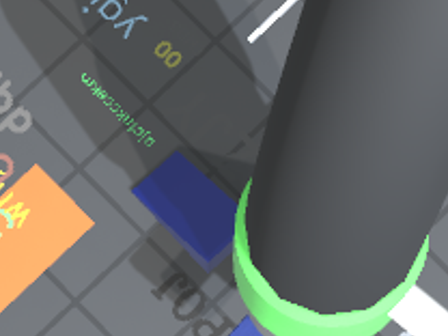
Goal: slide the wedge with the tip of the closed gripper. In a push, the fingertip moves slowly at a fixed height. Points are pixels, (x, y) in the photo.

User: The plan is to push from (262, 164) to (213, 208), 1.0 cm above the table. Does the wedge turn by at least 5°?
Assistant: No.
